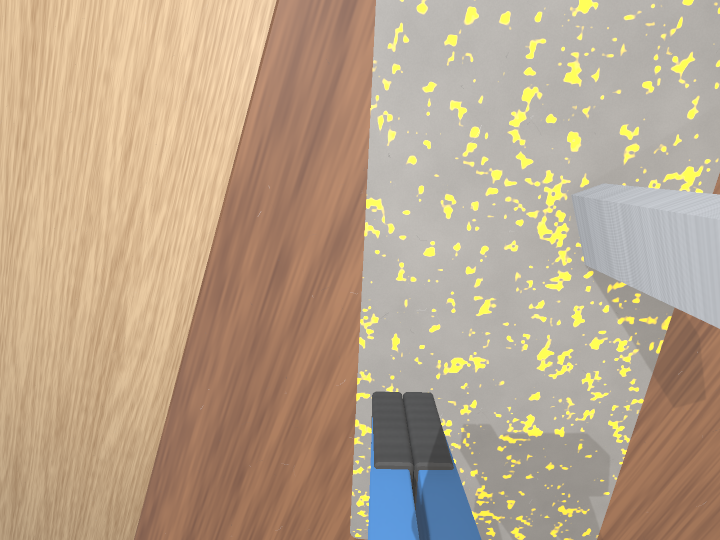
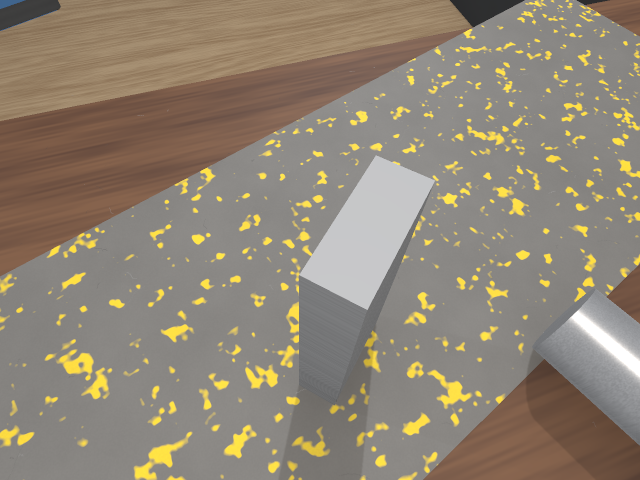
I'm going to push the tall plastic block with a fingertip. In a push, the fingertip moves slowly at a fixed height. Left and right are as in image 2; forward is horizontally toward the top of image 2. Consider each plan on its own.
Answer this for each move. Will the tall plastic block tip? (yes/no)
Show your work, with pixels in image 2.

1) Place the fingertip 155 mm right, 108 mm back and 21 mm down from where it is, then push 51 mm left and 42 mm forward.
Center of mass: [350, 307]
Path: [546, 365] to [339, 220]
The push is 107 mm up, and the edge of the base is 10 mm past the center of mass.
Tipping takes table friction over about 0.1, and most tables have more.
Answer: yes

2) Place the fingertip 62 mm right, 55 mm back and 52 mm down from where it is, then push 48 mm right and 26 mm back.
Center of mass: [350, 307]
Path: [215, 240] to [350, 310]
The push is 75 mm up, and the edge of the base is 11 mm past the center of mass.
Tipping takes table friction over about 0.1, and most tables have more.
Answer: yes
